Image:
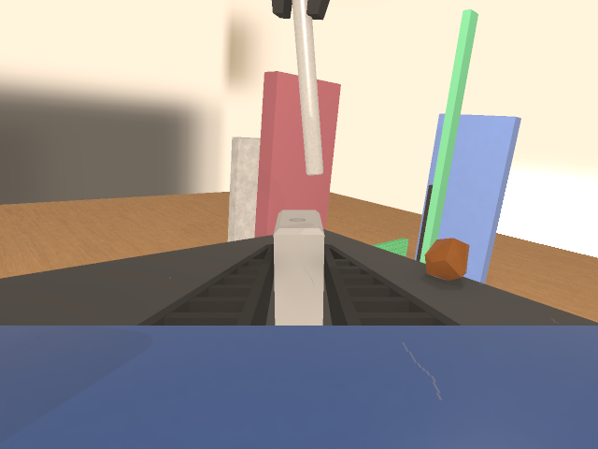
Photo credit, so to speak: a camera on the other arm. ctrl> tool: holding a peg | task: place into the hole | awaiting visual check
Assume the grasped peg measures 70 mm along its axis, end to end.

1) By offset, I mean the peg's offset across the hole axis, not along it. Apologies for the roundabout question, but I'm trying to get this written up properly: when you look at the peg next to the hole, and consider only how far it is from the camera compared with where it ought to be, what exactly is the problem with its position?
It's too close to the camera
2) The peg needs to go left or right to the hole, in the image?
Left
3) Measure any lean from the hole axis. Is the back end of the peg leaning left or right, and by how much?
Left, 5°
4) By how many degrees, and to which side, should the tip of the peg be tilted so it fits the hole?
5° to the left
